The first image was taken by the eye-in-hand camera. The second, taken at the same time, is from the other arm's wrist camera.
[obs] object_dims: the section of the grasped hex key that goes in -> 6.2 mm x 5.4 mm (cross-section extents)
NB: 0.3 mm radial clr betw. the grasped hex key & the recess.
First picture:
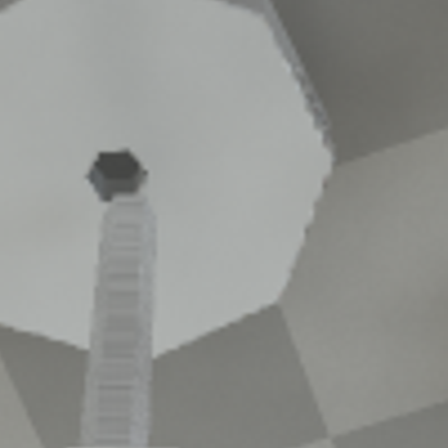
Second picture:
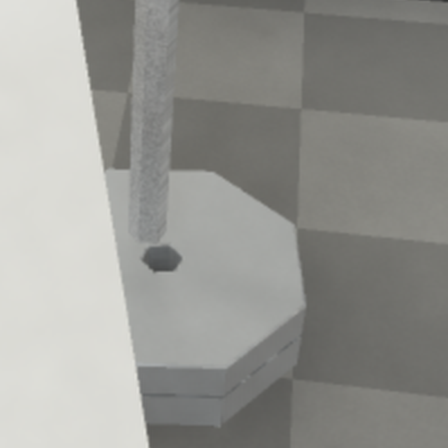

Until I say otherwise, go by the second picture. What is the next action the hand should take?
Turn the grasped hex key 6° counterclockwise, as seen from its tail end. Shift the grasped hex key 3 mm right and 1 mm away from the camera. Then guide it straight in.

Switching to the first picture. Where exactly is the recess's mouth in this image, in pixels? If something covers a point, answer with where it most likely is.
(116, 177)

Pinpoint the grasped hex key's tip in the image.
(130, 215)

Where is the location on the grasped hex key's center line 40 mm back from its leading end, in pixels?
(117, 386)

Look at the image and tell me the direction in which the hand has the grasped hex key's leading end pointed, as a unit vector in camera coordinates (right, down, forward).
[0.01, -0.51, 0.86]

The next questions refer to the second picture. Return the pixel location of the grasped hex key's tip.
(146, 233)

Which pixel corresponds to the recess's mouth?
(162, 257)

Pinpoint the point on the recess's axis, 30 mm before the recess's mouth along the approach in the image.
(170, 116)

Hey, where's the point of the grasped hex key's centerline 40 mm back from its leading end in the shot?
(155, 31)

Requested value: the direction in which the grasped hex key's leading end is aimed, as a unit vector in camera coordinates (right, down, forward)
[0.01, 0.78, 0.63]

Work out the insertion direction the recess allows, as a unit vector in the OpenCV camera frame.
[0.01, 0.78, 0.63]

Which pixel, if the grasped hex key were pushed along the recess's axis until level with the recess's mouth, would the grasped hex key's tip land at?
(145, 259)

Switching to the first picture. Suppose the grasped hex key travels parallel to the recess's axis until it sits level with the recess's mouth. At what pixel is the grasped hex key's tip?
(131, 194)

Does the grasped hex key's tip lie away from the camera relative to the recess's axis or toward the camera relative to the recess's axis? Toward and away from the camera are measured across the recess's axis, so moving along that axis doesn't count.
away

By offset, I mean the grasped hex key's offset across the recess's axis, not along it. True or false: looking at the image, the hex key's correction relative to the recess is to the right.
False

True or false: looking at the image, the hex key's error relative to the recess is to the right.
True
